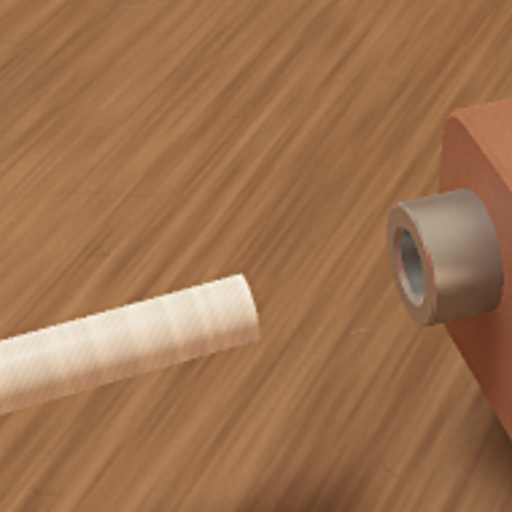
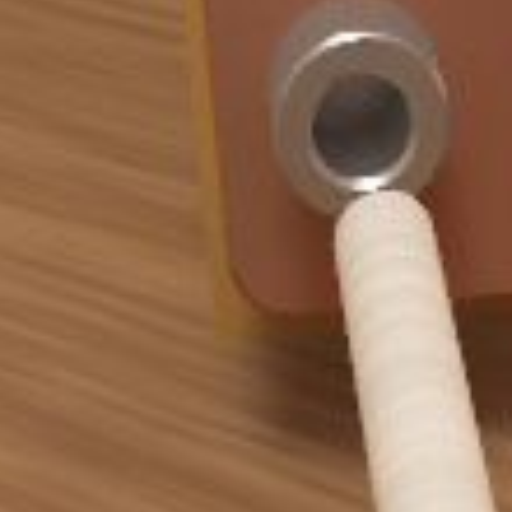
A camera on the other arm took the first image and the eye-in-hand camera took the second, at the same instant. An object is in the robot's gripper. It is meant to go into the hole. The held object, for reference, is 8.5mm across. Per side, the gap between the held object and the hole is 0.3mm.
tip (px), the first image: (249, 306)
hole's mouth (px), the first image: (408, 265)
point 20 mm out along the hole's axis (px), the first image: (260, 300)
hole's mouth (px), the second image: (362, 130)
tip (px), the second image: (383, 240)
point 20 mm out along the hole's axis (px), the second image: (382, 225)
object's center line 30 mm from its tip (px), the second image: (421, 437)
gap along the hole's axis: 21.5 mm
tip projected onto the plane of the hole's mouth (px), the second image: (362, 138)
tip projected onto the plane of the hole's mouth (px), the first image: (408, 269)
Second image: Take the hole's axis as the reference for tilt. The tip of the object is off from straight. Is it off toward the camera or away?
toward
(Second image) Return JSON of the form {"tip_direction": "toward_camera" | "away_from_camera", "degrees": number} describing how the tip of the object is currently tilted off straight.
{"tip_direction": "toward_camera", "degrees": 3.5}
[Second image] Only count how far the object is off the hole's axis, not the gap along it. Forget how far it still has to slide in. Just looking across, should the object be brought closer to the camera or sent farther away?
closer
